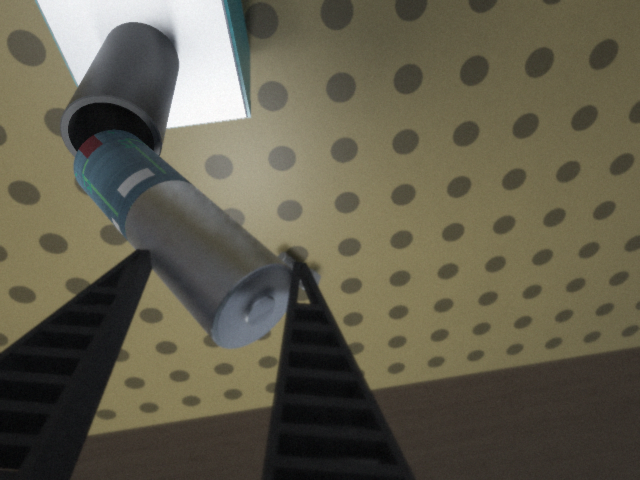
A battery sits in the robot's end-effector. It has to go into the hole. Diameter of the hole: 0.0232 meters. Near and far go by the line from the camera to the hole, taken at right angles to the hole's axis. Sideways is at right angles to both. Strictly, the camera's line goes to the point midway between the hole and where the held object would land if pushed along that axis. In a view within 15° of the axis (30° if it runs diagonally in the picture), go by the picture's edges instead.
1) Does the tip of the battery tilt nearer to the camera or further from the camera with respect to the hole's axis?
Further

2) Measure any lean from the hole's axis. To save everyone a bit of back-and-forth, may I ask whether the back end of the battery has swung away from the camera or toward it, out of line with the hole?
Toward

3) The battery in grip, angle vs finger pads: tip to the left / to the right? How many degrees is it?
46° left

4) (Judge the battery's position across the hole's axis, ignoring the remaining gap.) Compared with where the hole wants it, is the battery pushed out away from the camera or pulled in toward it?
Pushed out

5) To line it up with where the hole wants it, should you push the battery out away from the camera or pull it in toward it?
Pull in

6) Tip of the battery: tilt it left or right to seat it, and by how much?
Right by 28°

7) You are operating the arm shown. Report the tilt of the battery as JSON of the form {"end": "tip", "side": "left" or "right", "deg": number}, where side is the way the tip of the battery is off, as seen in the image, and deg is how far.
{"end": "tip", "side": "left", "deg": 28}
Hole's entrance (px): (112, 139)
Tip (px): (112, 164)
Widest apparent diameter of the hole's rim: 89 px
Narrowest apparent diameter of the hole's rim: 65 px
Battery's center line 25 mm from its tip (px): (153, 204)
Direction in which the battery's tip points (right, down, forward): [-0.67, -0.51, 0.54]
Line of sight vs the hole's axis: 34°
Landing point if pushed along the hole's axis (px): (117, 150)
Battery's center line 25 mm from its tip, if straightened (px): (92, 221)
